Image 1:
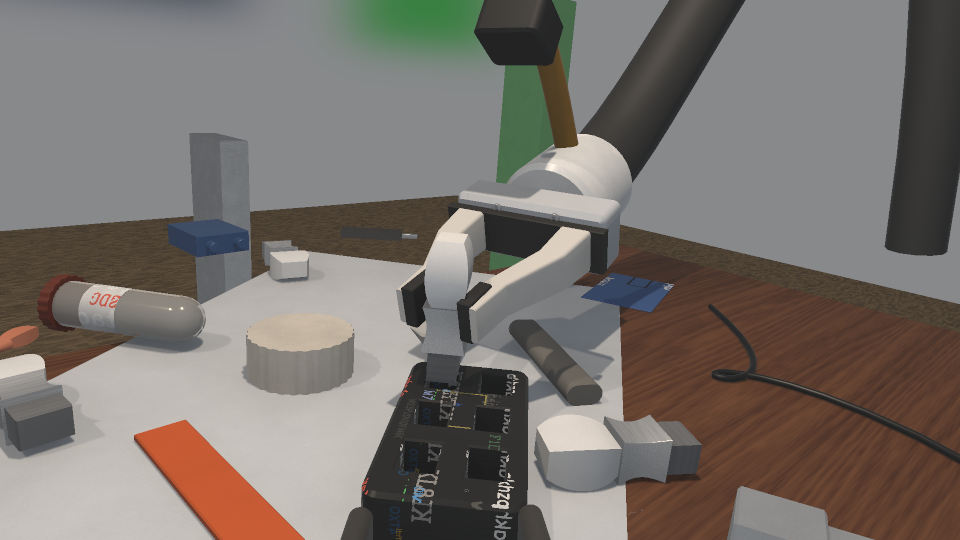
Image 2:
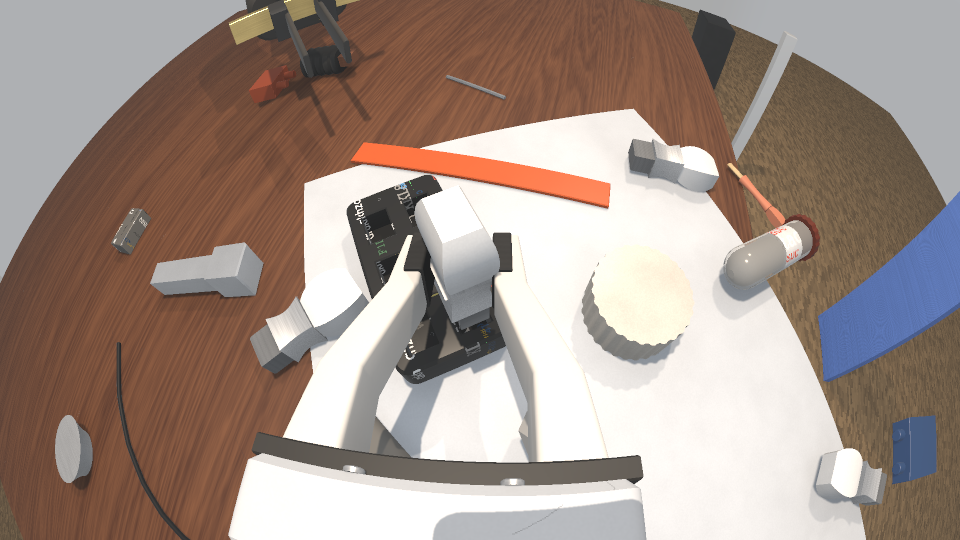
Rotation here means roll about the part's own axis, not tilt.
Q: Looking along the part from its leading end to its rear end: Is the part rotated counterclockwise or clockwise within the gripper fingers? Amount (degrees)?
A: 26° clockwise

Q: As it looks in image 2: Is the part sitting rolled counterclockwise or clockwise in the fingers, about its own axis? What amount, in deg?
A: 26° counterclockwise
